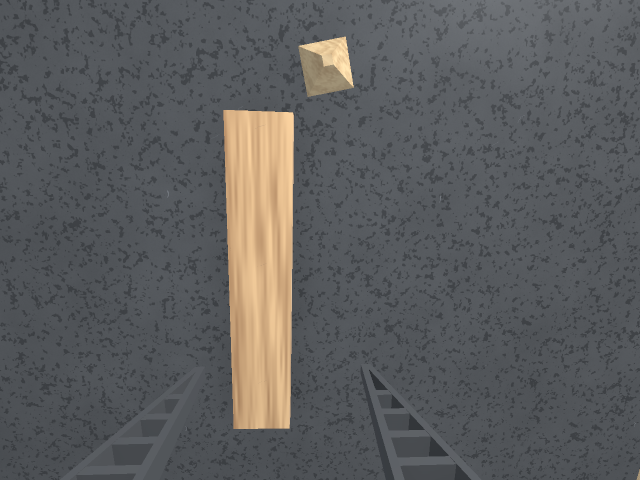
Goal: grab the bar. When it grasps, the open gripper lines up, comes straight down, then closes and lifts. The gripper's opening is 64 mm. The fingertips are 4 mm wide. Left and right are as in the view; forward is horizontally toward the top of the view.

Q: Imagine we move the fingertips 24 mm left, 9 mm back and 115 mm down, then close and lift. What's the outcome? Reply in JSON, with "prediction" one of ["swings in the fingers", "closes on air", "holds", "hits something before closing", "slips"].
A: {"prediction": "holds"}

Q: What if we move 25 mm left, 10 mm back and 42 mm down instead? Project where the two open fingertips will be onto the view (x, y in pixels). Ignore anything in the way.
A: [183, 340] and [303, 339]

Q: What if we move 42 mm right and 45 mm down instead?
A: [307, 320] and [423, 318]

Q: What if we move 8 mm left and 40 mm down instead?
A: [212, 325] and [333, 324]

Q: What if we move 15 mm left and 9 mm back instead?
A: [170, 390] and [325, 387]
